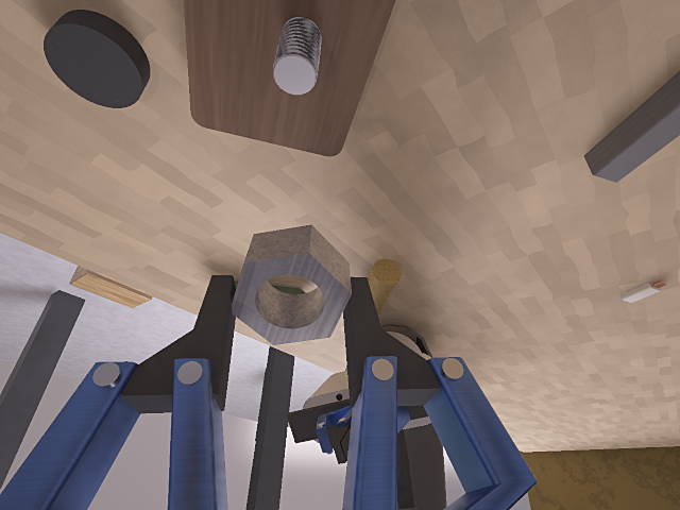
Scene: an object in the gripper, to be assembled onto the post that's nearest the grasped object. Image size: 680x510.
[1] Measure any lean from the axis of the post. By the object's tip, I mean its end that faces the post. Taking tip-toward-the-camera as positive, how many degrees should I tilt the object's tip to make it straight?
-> 24.4 degrees
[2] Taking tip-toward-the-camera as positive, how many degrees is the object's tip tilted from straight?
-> -24.4 degrees
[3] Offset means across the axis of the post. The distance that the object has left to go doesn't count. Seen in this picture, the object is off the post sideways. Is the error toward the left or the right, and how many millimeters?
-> Toward the right, 8 mm
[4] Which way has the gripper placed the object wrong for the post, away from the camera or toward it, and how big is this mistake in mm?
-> Away from the camera, 8 mm.
